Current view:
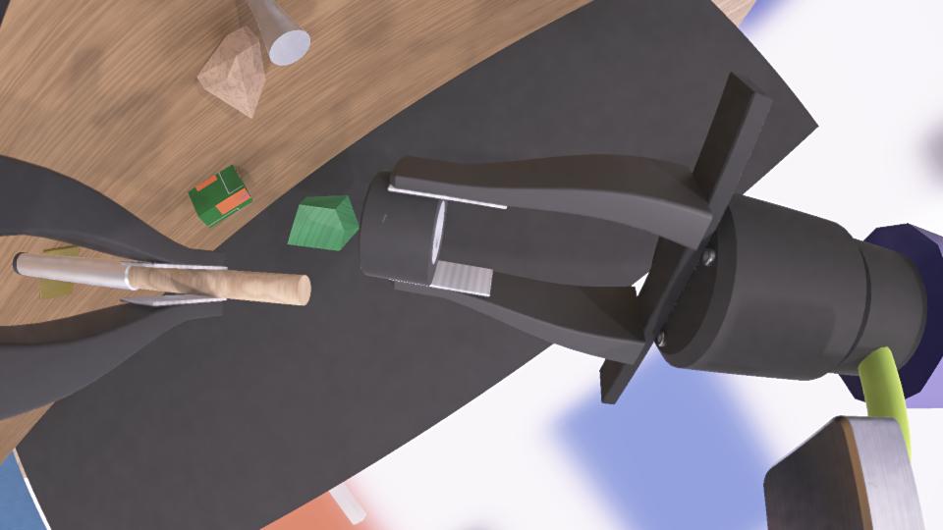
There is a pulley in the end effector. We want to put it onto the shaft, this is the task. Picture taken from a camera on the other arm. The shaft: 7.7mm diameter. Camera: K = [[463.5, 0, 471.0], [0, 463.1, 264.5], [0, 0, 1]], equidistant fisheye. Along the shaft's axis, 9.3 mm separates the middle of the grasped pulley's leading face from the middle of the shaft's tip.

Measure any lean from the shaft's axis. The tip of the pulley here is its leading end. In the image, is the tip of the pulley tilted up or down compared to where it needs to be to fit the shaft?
up
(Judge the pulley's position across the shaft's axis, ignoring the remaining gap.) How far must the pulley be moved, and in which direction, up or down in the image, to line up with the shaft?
19.4 mm down
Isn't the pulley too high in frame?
Yes
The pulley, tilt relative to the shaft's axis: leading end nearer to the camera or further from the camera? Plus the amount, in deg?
Nearer, 5°
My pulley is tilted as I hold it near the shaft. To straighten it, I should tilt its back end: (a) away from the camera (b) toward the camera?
b
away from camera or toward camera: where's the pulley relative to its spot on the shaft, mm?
away from camera, 25.4 mm
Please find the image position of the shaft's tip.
[304, 290]
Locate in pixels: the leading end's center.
[373, 222]
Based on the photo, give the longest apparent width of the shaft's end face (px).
30 px
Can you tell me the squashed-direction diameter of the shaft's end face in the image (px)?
13 px
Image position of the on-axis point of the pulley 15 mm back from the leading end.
[422, 229]
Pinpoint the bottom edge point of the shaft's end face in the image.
[303, 305]
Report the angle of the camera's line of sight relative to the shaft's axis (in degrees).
63°
